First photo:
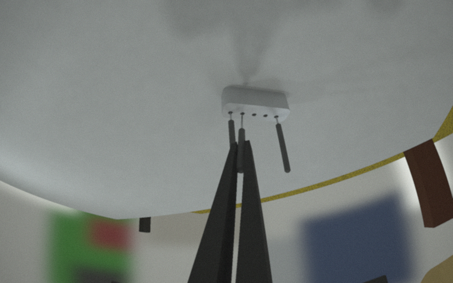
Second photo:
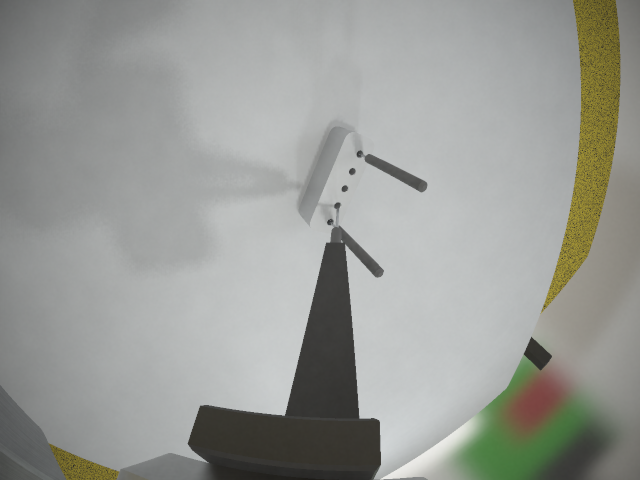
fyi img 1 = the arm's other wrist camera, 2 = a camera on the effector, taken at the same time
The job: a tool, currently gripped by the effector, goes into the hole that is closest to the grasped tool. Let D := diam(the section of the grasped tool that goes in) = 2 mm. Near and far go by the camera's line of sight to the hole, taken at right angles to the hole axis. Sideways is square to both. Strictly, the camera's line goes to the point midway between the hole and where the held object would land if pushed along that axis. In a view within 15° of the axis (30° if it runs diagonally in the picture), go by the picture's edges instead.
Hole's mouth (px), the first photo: [242, 113]
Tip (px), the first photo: [242, 115]
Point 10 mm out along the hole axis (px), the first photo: [243, 121]
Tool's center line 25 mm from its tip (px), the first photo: [241, 126]
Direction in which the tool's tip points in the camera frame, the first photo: [0.06, -0.53, 0.85]
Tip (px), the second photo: [338, 207]
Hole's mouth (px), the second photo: [337, 205]
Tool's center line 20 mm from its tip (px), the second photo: [337, 220]
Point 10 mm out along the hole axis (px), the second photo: [344, 211]
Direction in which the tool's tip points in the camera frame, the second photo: [0.09, -0.52, 0.85]
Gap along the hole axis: 1.7 mm
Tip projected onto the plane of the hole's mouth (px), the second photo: [337, 206]
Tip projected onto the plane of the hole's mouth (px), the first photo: [241, 113]

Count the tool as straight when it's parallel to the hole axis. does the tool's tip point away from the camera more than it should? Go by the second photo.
yes

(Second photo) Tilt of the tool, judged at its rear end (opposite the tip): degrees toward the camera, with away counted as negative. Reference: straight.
20°

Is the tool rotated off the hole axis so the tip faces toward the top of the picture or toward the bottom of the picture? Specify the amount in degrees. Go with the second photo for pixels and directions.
Up, 20°
